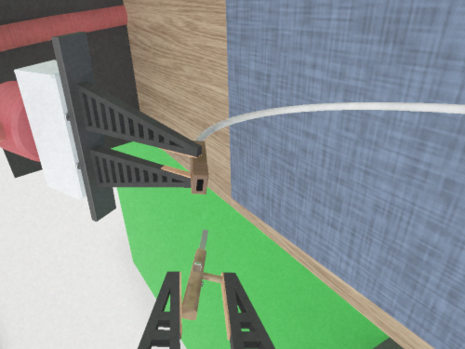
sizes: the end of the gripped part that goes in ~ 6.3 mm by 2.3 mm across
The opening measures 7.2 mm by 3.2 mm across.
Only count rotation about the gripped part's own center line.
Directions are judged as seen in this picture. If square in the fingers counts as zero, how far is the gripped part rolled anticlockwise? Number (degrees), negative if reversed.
0
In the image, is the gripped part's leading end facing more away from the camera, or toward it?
away
